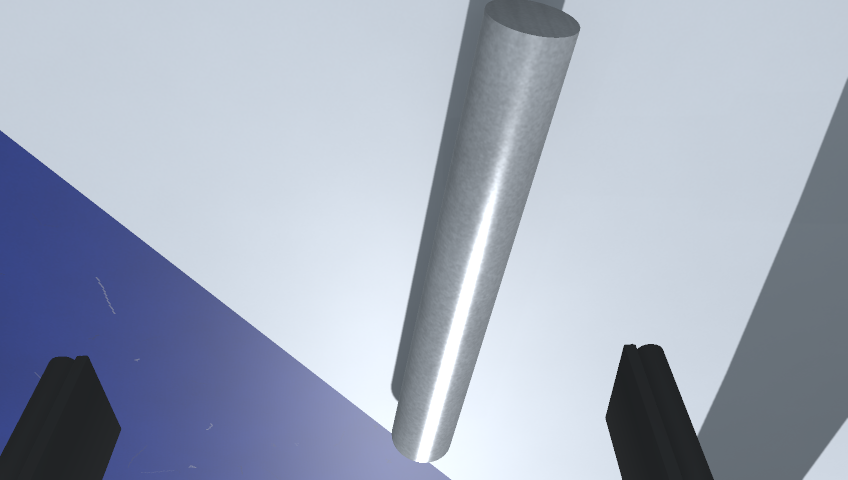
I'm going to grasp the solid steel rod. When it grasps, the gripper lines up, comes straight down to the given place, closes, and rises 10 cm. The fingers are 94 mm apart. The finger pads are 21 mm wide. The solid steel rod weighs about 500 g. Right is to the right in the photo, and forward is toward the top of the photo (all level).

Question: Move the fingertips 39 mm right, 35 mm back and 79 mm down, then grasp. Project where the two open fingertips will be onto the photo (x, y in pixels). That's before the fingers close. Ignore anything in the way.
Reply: [354, 259] and [659, 253]

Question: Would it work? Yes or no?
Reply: Yes
